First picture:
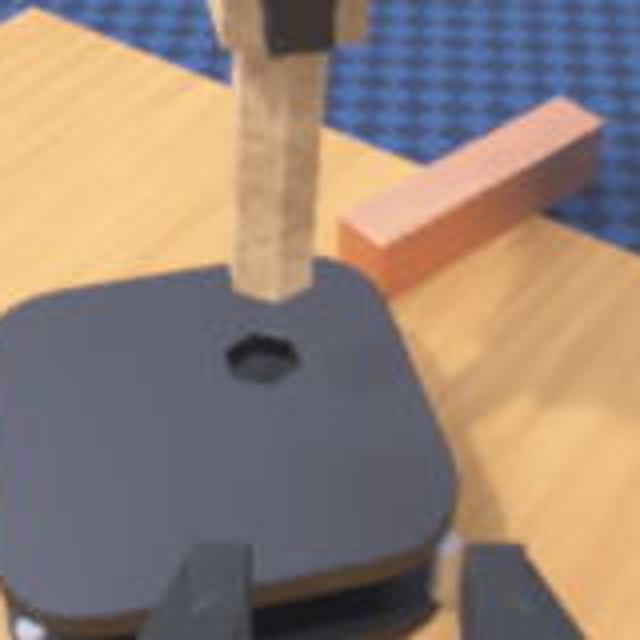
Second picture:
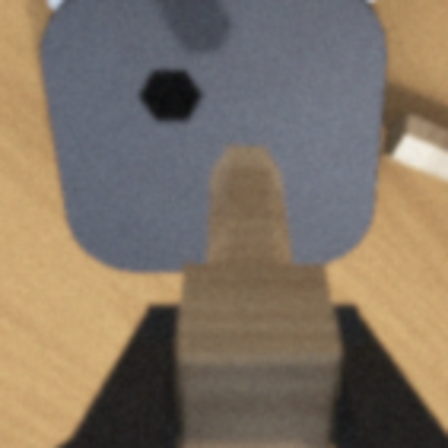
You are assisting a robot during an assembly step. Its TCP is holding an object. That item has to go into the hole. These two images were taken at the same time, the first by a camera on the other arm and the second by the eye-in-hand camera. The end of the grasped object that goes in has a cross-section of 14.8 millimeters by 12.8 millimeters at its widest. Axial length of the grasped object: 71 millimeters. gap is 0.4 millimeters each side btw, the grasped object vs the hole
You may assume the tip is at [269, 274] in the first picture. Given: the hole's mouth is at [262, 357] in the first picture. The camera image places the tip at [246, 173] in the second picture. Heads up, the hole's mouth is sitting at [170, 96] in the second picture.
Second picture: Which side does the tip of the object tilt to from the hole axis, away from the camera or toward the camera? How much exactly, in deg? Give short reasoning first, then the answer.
If it were straight, the object would be seen about 31° from end-on
It's seen about 27° from end-on
Its back end leans 31 - 27 = 4° toward the camera, so its tip points away from the camera
Answer: away, 4°
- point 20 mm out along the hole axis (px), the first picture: [258, 279]
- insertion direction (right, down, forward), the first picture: [-0.01, 0.74, 0.67]
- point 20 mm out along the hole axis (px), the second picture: [165, 134]
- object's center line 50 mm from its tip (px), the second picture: [252, 320]
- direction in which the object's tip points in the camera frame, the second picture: [-0.03, -0.46, 0.89]
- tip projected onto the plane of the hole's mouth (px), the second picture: [242, 99]
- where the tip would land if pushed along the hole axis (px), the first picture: [275, 421]
